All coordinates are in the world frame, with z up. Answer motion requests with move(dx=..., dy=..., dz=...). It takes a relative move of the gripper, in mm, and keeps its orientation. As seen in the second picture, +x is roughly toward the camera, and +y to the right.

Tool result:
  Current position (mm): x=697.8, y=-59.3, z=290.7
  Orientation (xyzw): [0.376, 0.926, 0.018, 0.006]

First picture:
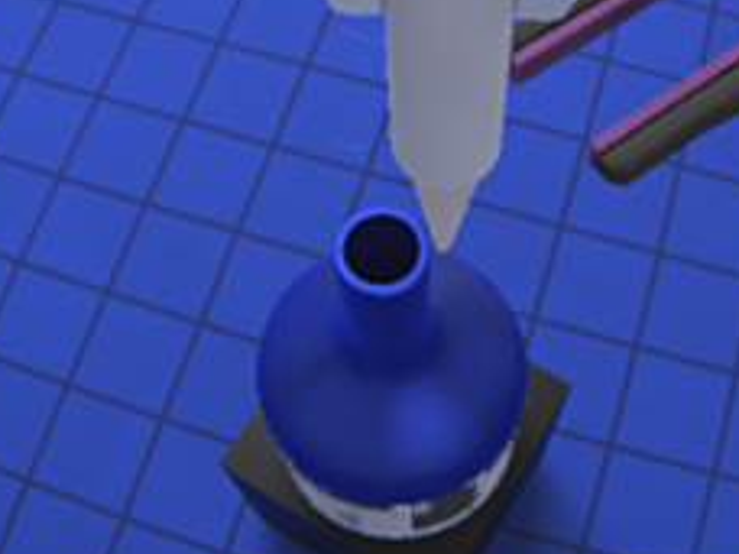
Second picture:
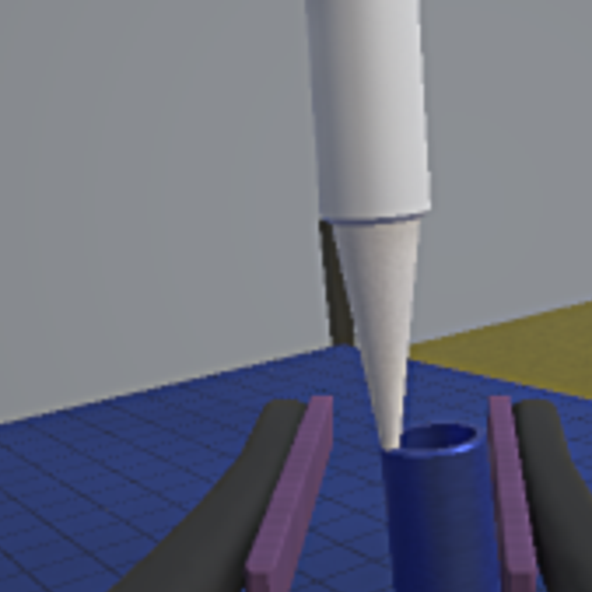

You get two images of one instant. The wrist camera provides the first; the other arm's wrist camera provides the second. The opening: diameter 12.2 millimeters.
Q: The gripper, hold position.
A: move(dx=0.0, dy=0.0, dz=0.0)
